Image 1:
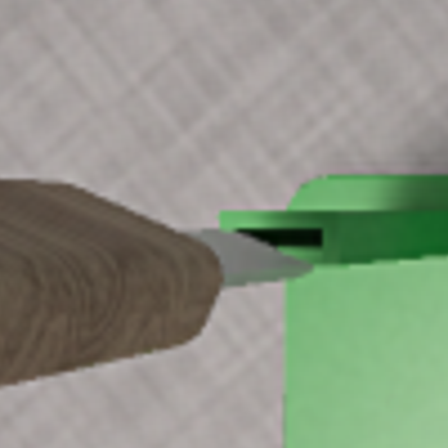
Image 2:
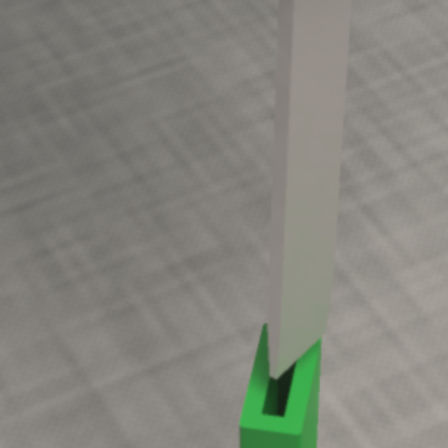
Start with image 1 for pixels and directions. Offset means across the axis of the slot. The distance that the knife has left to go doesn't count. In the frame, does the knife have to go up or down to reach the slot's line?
It has to go up in the frame.
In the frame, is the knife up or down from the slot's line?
It's down from the line in the frame.
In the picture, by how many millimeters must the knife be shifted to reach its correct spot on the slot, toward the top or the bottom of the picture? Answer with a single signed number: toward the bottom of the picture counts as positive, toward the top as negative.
-1.7 mm
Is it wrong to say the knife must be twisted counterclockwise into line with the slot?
No
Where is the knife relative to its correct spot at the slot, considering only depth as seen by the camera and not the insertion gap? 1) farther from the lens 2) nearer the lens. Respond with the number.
2
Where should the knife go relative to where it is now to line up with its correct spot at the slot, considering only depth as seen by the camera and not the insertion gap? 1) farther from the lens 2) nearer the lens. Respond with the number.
1
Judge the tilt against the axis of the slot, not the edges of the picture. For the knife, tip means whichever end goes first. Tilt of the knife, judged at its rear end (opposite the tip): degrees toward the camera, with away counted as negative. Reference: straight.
9°
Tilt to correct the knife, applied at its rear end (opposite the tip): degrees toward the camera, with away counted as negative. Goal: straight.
-9°
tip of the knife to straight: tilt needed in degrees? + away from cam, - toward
-9°
